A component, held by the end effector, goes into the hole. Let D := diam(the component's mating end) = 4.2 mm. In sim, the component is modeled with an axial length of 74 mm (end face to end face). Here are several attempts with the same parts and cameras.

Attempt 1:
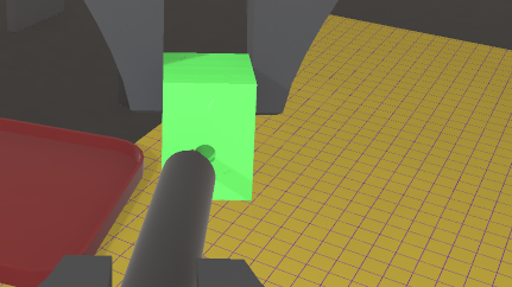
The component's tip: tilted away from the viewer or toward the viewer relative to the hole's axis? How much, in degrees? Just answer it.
Away, 10°
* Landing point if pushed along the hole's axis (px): (192, 154)

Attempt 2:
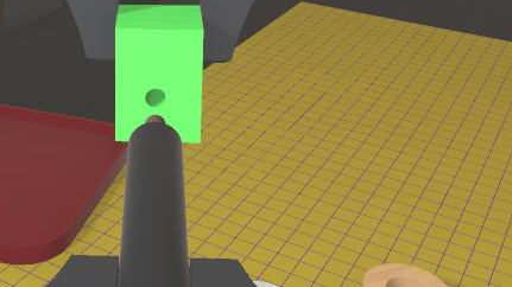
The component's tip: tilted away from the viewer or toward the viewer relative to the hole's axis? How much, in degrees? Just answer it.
0°
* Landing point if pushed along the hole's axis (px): (155, 98)

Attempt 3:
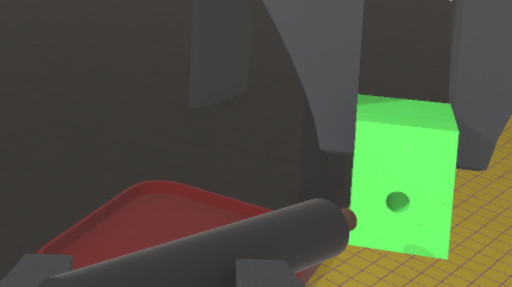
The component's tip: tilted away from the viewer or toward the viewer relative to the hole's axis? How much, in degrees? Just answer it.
Away, 14°
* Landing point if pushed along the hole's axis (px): (348, 198)

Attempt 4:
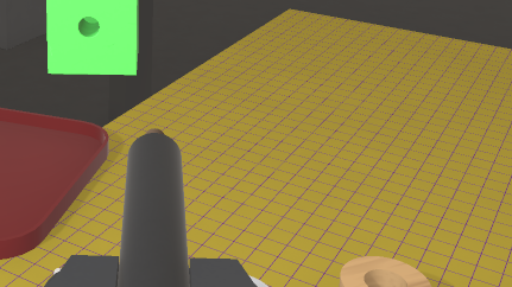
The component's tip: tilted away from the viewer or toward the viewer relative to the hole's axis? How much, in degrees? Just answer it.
Away, 2°
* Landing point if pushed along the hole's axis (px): (154, 120)

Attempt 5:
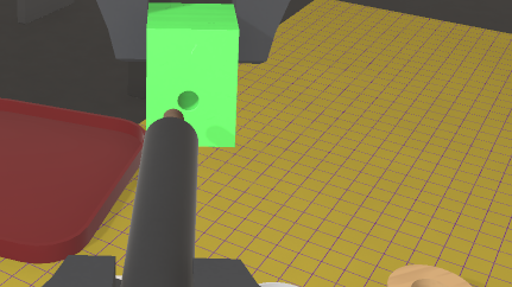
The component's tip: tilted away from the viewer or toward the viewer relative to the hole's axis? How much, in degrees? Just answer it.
Toward, 1°
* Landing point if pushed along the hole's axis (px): (173, 105)

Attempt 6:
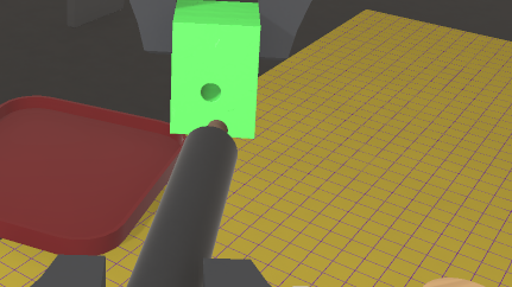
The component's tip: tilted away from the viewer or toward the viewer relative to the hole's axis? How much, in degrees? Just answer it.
0°
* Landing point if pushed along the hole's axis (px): (218, 96)

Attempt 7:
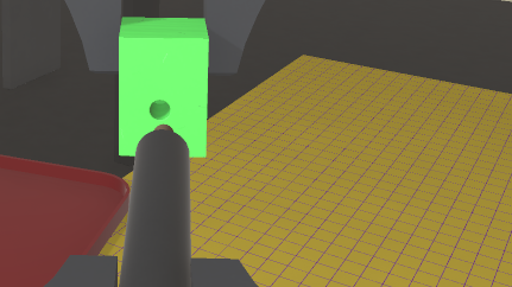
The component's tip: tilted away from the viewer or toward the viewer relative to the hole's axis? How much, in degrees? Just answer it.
Toward, 2°
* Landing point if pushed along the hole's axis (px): (163, 118)

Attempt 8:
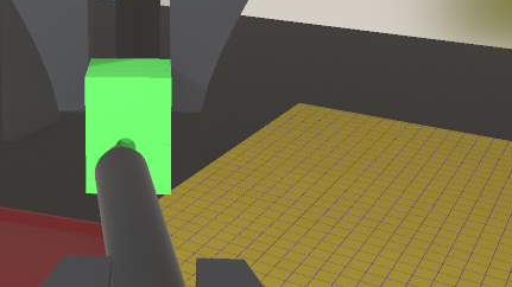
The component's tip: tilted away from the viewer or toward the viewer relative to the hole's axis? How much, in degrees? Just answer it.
Away, 1°
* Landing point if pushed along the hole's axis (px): (120, 134)
